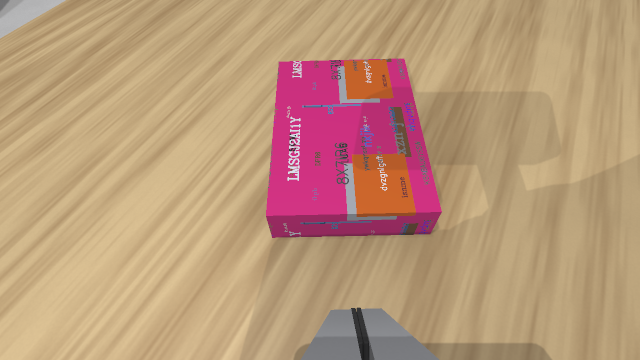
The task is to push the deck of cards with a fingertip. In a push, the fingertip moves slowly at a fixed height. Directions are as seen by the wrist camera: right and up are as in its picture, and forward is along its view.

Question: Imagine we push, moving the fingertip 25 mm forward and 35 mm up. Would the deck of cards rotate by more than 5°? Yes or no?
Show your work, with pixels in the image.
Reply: The push goes from (356, 317) to (349, 201).
In the image, it goes mostly up.
The center of mass is at (345, 137). Projected to the push's height, it's at (345, 142).
The push's line passes through the center of mass.
Pushing up, through the center of mass, slides it with almost no turn.
Answer: No
